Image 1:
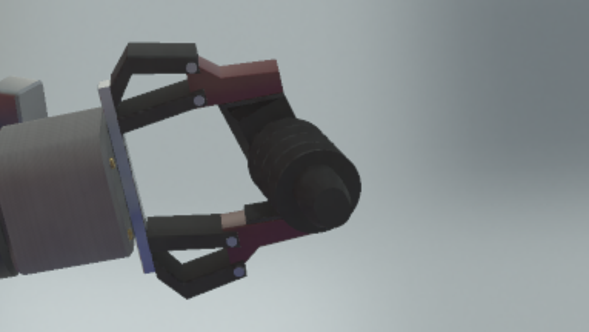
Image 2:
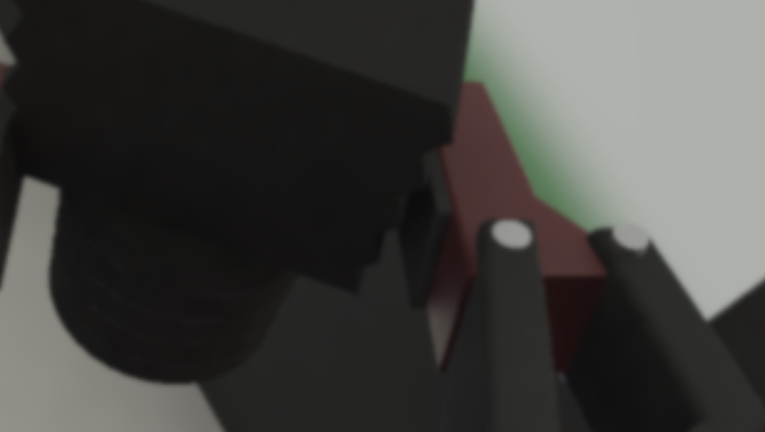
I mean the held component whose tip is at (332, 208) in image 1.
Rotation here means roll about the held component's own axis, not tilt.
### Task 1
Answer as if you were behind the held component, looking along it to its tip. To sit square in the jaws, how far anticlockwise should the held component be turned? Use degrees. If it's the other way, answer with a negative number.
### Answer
15
